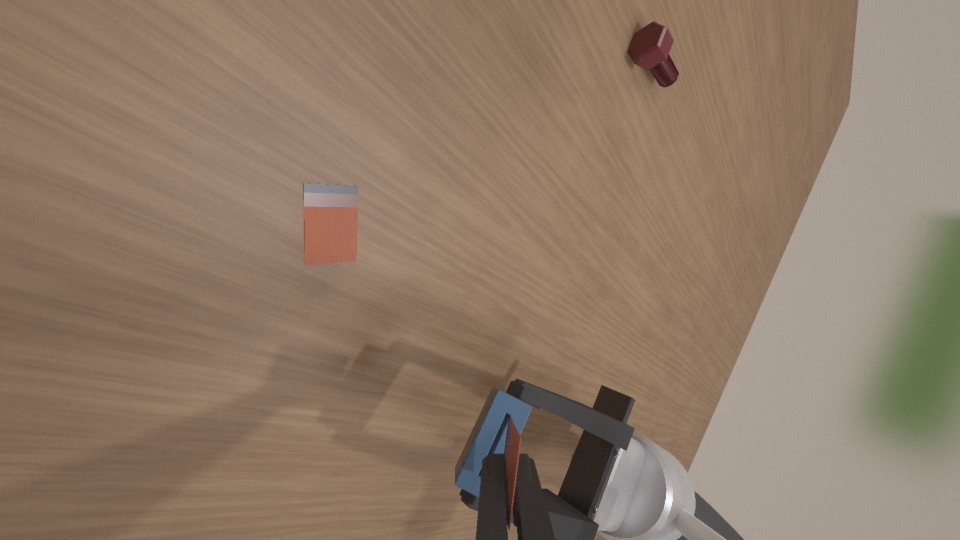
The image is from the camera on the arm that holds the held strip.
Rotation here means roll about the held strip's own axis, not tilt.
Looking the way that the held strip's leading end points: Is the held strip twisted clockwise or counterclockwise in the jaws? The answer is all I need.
Clockwise
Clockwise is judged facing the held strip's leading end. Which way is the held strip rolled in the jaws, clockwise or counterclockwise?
Counterclockwise
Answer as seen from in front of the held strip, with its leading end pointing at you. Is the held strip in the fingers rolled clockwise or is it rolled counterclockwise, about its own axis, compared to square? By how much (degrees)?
Counterclockwise, 8 degrees
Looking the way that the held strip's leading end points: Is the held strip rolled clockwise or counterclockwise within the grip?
Clockwise
